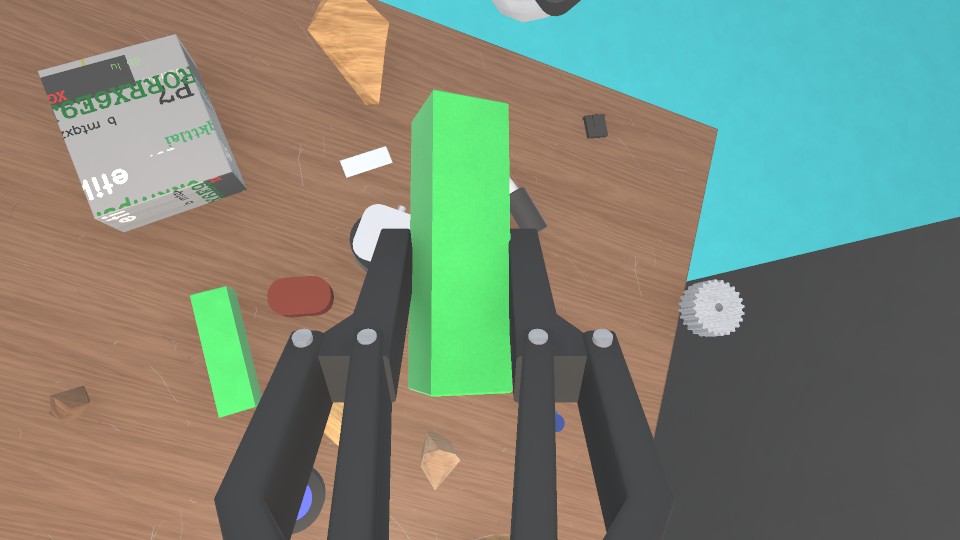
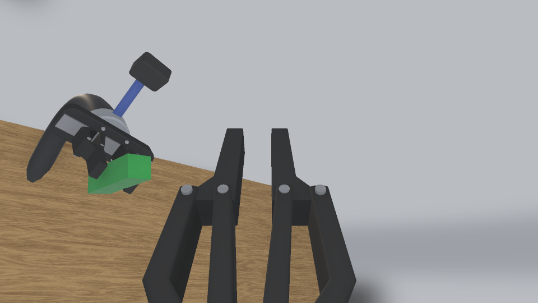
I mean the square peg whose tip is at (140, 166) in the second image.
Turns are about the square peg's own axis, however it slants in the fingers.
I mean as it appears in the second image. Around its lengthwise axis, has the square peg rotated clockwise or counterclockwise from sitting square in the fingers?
counterclockwise
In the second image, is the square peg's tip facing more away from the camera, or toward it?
toward
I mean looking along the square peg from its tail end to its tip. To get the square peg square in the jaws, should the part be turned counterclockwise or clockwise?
counterclockwise
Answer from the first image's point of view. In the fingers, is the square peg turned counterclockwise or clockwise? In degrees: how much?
clockwise, 22 degrees
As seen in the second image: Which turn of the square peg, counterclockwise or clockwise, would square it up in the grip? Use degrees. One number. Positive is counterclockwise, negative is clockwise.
-22
